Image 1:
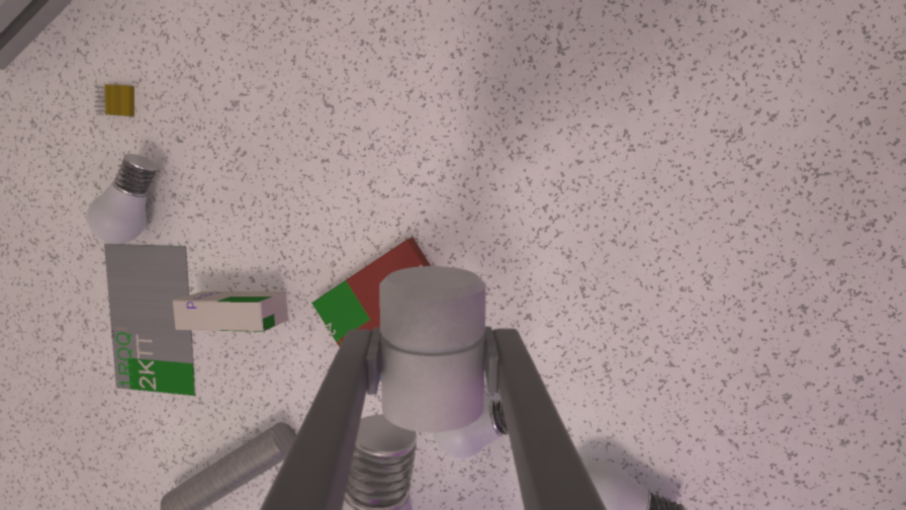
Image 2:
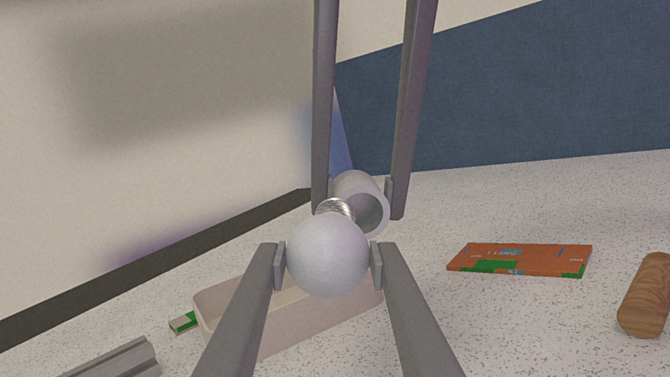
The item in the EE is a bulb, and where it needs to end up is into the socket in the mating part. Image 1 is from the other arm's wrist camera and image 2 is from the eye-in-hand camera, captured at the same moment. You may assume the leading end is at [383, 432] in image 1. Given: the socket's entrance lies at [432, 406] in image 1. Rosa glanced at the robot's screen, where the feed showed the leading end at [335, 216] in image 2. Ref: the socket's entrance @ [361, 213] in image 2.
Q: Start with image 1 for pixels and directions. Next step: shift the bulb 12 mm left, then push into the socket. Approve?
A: Not yet. That move goes the wrong way. Swing the bulb's back end 8 degrees right and 4 degrees toward the camera, pivoting on its leading end. Shift the bulb 12 mm right. Then slide it straight in.
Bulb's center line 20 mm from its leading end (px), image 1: [374, 501]
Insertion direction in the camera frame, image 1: [0.01, -0.98, -0.22]
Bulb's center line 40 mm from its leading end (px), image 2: [326, 262]
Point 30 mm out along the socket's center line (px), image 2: [372, 239]
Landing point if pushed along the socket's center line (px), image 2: [333, 211]
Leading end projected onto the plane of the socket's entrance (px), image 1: [383, 408]
